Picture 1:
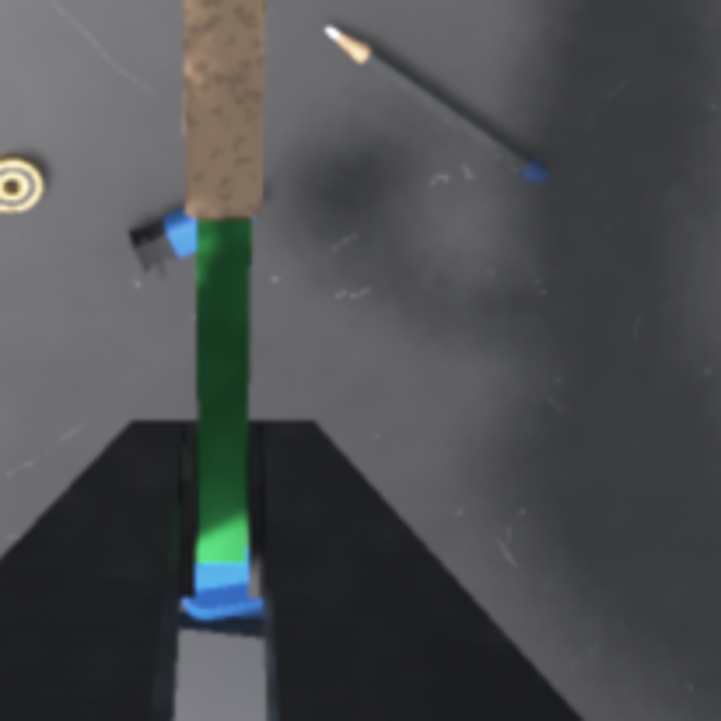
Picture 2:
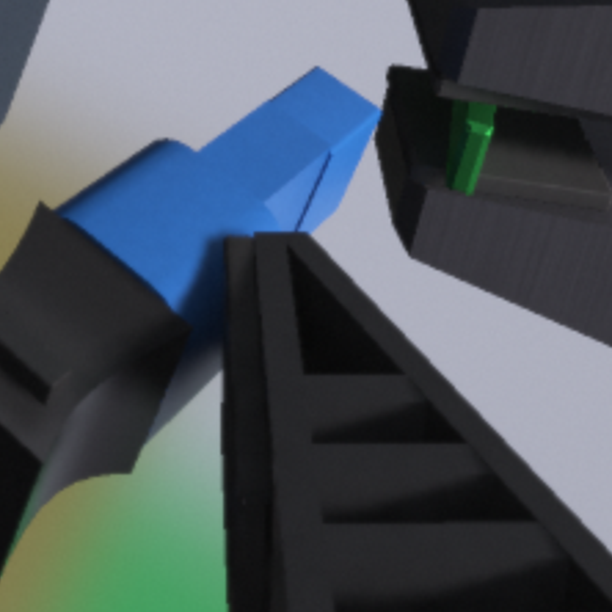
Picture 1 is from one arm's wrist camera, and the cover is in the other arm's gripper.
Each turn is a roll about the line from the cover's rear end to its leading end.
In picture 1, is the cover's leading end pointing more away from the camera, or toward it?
toward
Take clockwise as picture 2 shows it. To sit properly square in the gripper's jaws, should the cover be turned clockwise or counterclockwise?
counterclockwise
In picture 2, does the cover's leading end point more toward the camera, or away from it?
away
